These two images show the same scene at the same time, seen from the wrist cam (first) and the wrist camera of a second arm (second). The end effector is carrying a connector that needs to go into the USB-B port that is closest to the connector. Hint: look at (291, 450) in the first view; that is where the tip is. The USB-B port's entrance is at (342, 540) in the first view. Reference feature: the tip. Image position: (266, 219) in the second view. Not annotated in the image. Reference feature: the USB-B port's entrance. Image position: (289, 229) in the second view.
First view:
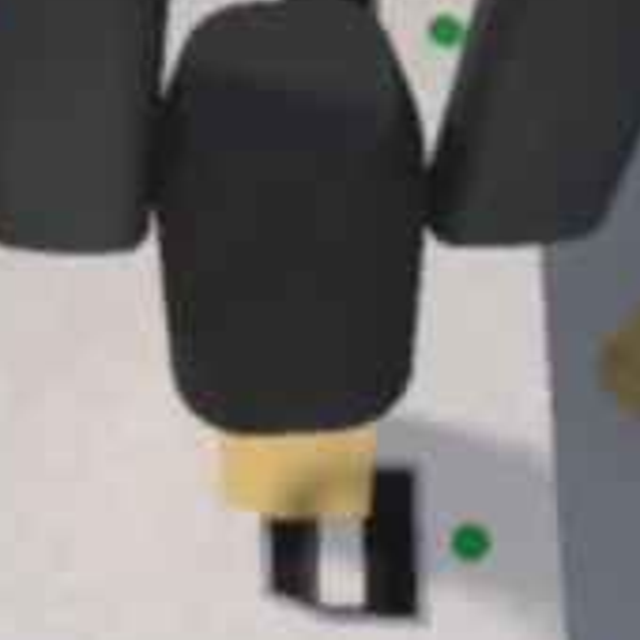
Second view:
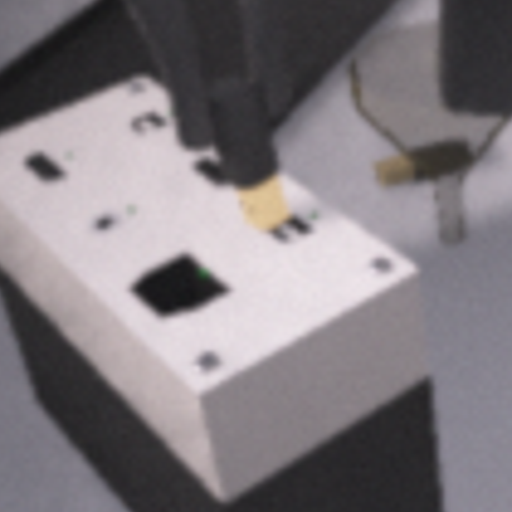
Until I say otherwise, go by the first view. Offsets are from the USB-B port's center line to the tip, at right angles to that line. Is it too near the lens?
No
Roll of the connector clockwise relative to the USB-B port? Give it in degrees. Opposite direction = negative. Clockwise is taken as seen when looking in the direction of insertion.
-3
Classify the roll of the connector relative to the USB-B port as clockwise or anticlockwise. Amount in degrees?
3° anticlockwise
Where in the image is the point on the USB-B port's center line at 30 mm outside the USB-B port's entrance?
(427, 266)
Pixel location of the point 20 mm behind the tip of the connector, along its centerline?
(289, 254)
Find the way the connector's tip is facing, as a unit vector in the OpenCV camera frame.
[0.08, 0.46, 0.88]
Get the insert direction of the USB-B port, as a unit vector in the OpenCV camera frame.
[-0.01, 0.43, 0.90]
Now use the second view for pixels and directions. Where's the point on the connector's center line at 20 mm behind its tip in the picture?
(243, 143)
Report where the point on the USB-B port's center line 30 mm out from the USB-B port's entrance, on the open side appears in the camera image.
(269, 110)
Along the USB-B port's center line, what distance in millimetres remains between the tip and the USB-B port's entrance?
2 mm
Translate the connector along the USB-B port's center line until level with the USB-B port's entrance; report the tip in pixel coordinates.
(268, 226)
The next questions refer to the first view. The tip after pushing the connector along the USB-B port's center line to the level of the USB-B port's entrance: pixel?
(287, 466)
